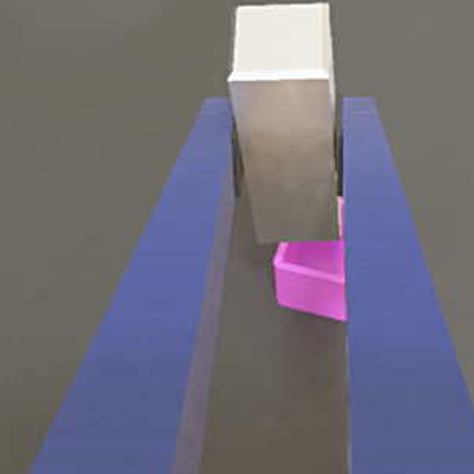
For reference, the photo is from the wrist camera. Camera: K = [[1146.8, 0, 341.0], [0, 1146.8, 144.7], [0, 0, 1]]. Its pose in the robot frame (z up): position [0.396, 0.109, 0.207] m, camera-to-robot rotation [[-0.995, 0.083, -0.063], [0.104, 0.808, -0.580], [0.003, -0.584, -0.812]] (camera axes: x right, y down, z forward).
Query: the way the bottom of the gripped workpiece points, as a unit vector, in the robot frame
[-0.04, 0.02, -1.00]

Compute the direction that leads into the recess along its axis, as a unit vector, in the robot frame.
[0.00, 0.00, -1.00]

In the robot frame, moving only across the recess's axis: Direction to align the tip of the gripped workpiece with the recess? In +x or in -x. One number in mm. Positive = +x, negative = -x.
-5.9

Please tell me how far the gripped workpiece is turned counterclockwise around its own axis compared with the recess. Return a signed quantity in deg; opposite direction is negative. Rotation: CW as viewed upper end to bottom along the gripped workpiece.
16

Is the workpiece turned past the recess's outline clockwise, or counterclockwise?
counterclockwise

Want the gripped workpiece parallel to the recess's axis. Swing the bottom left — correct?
yes

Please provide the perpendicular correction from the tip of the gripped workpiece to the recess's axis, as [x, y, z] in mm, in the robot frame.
[-5.9, -1.0, 0.0]

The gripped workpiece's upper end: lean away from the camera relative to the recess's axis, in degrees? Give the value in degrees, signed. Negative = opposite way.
1

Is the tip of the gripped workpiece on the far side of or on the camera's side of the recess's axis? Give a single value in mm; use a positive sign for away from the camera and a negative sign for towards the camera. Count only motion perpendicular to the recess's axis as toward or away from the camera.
-1.4

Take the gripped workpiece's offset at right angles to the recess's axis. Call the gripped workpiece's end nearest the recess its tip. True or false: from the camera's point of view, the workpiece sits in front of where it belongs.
True

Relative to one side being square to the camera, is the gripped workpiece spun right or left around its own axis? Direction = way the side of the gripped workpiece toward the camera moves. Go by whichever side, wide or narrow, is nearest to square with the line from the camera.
left
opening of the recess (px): [331, 237]
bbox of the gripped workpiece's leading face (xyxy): [263, 179, 336, 241]
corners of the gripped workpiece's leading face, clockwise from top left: [265, 181], [335, 179], [336, 239], [263, 241]
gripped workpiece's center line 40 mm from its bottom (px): [282, 68]
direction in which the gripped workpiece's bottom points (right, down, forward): [0.04, 0.60, 0.80]
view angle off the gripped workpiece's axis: 34 degrees
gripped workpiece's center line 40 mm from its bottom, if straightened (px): [293, 72]
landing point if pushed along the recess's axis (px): [301, 244]
